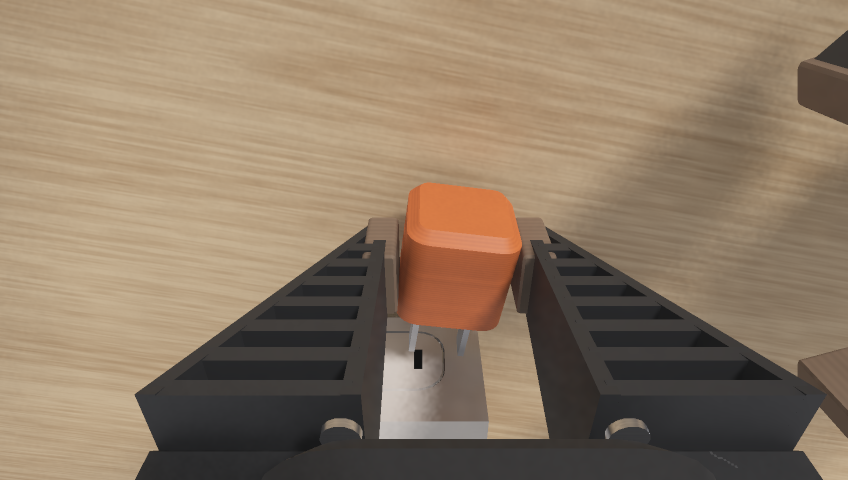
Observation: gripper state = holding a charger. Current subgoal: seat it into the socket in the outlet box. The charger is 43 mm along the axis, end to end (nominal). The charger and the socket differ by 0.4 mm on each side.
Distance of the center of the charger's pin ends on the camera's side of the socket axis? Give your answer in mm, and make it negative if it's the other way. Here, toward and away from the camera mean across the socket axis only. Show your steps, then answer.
Tip at (435, 345), socket at (394, 359)
Gap along the axis ≈ 3.6 mm
Pushed straight in, it lands at (435, 355)
Its miss has a component of 2.8 px further from the camera
Scale that way ≈ 2.74 px/mm
Offset = 2.8 / 2.74 = 1.0 mm
Answer: -1.0
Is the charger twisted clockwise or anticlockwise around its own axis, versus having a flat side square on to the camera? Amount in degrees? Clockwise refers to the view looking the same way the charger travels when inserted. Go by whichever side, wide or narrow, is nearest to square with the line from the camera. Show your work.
Across its tip, its midline runs from (408, 343) to (462, 348)
Square to the camera, that would run from (409, 339) to (462, 351)
So it's rolled about 10° anticlockwise
Answer: 10° anticlockwise
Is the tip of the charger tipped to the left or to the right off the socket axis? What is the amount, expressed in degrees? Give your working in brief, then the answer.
Tip at (435, 345)
30 mm back along its center line: (454, 255)
If it were straight, that would be at (437, 250)
The difference has a component of 17.1 px to the right
At about 4.33 px/mm, that's 17.1 / 4.33 = 3.9 mm
Its back end leans asin(3.9 / 30) = 7° that way, so its tip points to the left
Answer: 7° left
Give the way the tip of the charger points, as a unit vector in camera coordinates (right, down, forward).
[-0.13, 0.80, 0.58]
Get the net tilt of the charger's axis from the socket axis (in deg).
8
